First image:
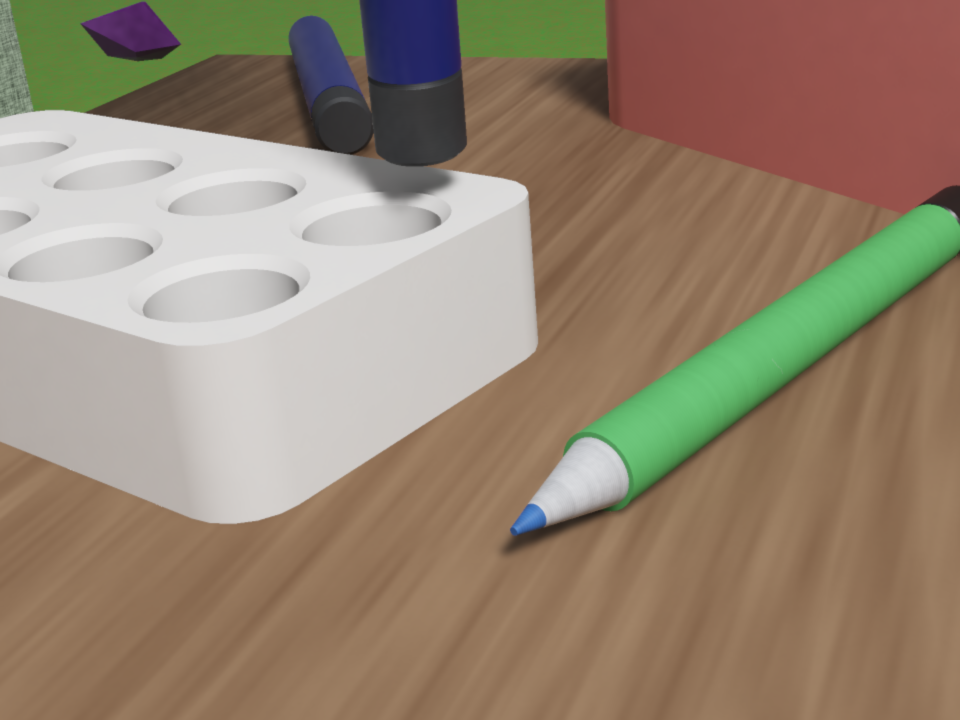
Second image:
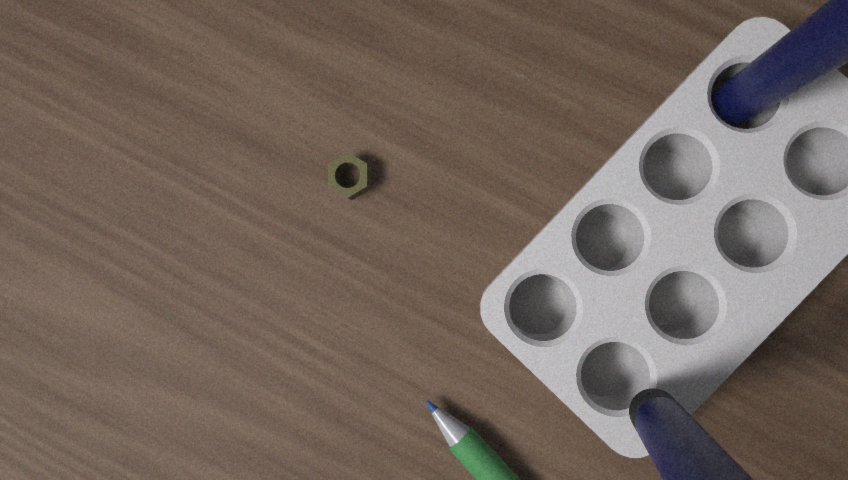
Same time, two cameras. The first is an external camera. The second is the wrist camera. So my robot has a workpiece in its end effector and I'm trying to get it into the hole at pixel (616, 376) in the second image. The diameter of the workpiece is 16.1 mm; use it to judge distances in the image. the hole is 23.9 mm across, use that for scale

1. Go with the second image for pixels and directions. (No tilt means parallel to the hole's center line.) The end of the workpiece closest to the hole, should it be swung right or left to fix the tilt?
It should be swung left.
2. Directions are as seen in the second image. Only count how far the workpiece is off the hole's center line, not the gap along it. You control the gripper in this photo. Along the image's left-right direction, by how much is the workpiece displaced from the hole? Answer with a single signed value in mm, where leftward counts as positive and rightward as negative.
-10.4 mm
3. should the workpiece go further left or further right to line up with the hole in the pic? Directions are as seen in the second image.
further left
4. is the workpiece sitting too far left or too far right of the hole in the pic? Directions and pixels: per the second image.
too far right
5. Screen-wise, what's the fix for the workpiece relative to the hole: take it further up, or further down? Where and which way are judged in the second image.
Take it further up on the screen.
